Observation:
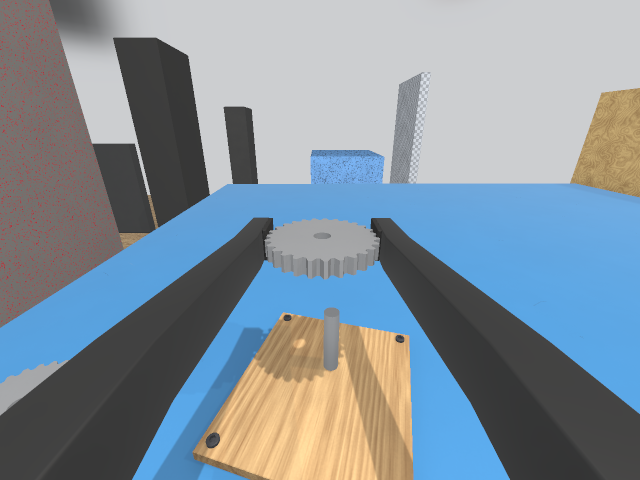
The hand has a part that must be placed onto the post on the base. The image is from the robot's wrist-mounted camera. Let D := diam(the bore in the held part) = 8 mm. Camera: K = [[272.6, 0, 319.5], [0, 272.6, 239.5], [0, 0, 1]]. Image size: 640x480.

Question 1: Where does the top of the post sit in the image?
(331, 312)
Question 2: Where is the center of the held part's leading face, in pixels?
(322, 250)
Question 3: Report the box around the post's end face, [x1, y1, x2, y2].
[323, 307, 339, 317]
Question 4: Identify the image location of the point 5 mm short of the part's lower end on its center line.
(322, 240)
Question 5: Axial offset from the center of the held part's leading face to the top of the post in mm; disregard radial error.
31 mm
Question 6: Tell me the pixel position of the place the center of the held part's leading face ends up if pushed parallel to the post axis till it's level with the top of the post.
(321, 306)
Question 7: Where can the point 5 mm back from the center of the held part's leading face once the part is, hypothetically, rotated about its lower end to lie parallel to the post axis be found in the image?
(322, 240)
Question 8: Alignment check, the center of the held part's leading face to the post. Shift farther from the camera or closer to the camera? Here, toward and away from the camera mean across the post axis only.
closer
